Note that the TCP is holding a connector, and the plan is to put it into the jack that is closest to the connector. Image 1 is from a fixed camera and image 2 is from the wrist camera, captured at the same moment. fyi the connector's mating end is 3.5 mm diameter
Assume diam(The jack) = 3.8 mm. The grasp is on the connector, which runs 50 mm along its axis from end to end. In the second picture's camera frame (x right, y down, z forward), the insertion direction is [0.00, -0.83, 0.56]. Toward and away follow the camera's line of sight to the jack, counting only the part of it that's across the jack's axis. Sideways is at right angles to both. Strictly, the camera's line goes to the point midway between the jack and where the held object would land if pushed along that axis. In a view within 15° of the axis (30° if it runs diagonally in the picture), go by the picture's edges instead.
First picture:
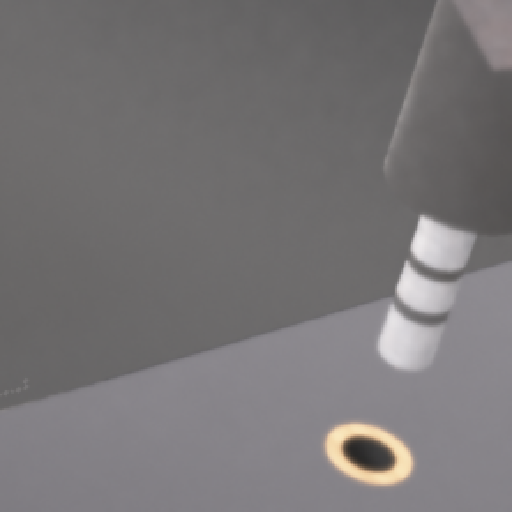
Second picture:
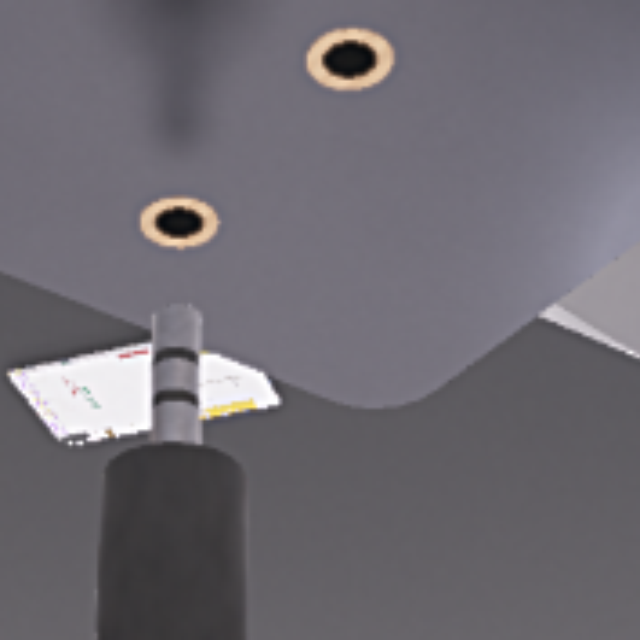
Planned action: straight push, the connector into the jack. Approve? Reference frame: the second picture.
Yes. It's lined up and straight, so slide it straight in.
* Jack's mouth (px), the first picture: (368, 454)
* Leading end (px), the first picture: (403, 358)
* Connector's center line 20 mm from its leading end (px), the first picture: (489, 108)
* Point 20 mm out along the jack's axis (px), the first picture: (450, 215)
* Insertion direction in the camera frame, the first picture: [-0.12, 0.82, 0.55]
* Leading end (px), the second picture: (177, 312)
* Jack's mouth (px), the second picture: (179, 222)
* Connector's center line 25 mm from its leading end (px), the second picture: (171, 627)
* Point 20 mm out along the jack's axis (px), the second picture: (175, 453)
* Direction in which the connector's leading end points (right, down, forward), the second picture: [0.00, -0.83, 0.56]
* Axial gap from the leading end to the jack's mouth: 8.3 mm
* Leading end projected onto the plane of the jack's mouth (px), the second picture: (178, 221)
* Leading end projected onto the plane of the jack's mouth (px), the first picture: (370, 454)

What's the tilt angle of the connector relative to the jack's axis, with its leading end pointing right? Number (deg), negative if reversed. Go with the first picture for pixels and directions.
0

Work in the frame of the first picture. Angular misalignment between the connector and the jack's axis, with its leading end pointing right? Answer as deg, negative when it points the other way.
0
